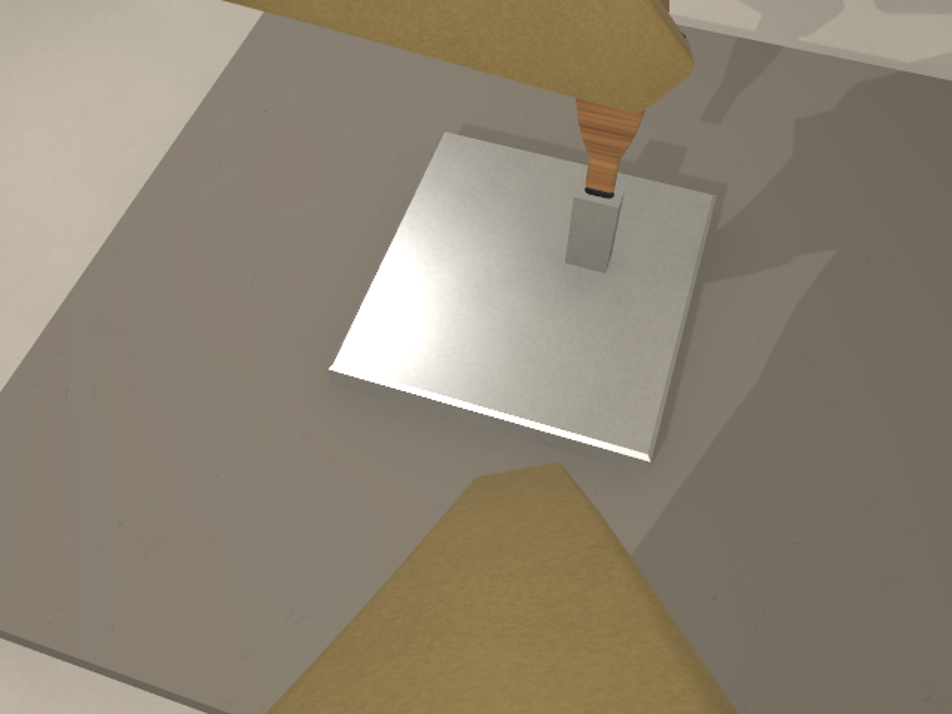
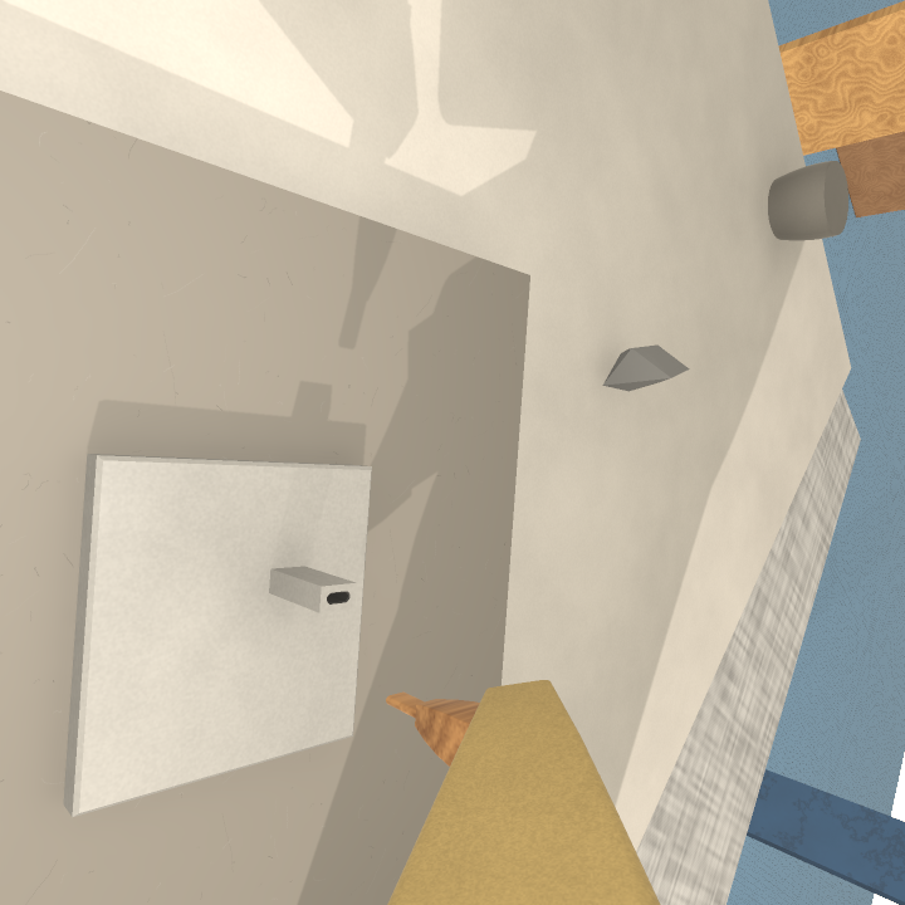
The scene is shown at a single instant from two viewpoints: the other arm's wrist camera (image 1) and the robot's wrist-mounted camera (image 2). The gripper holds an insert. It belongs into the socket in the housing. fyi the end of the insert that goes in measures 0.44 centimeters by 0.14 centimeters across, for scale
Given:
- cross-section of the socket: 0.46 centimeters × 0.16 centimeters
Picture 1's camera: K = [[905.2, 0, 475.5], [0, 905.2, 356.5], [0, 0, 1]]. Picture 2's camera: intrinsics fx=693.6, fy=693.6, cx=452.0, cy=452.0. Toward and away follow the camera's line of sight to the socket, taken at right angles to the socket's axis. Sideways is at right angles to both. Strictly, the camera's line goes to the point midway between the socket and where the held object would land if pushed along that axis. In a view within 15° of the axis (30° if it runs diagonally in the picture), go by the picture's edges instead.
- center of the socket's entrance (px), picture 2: (338, 597)
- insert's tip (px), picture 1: (599, 187)
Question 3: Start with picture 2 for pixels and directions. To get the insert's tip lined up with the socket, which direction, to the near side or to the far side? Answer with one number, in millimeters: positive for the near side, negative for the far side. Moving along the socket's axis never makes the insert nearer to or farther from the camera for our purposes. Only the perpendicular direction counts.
7.3
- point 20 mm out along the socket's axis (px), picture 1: (614, 101)
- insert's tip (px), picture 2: (395, 697)
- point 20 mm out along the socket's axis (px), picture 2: (409, 622)
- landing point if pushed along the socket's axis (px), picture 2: (340, 670)
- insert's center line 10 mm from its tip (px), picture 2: (435, 717)
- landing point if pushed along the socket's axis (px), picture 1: (588, 255)
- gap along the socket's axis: 16.1 mm
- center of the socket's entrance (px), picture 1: (599, 192)
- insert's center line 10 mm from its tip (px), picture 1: (608, 137)
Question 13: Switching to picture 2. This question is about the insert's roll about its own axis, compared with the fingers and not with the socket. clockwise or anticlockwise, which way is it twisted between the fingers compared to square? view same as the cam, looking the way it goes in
clockwise
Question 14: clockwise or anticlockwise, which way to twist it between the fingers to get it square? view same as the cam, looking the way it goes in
anticlockwise
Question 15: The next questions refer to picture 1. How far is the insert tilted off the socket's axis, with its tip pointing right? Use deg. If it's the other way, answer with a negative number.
0.1
